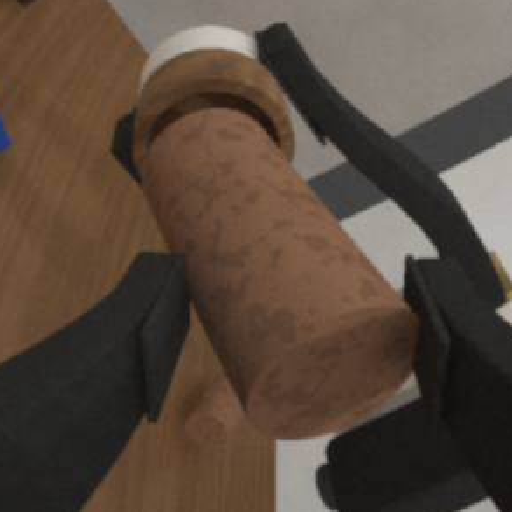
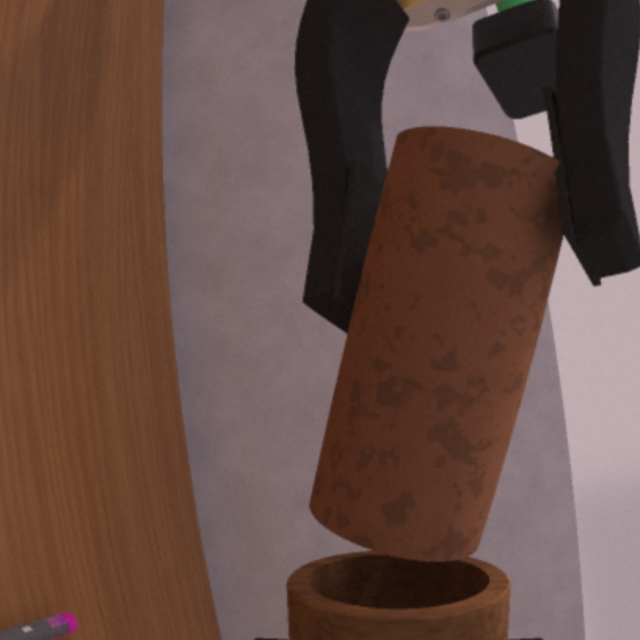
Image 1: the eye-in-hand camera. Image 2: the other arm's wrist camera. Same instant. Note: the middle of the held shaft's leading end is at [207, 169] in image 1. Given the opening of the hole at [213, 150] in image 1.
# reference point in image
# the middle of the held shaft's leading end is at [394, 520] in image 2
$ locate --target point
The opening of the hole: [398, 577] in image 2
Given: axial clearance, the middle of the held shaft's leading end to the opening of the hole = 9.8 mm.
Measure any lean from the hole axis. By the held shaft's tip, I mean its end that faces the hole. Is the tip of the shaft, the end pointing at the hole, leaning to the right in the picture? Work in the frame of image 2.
No

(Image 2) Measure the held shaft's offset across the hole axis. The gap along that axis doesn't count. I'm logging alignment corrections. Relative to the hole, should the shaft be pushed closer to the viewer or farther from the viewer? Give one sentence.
It should be pushed closer to the viewer.

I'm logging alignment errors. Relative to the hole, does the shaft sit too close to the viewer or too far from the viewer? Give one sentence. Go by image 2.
It sits too far from the viewer.

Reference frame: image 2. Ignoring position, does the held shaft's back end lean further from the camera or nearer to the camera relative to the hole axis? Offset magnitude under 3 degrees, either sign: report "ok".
nearer

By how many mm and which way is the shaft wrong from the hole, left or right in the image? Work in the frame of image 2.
0.6 mm left

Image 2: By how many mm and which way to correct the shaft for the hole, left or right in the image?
0.6 mm right
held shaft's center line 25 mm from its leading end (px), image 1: [248, 236]
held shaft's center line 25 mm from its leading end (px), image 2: [430, 382]
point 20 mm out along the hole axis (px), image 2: [398, 464]
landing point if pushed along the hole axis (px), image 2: [395, 574]
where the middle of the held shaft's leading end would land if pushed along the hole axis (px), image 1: [206, 145]
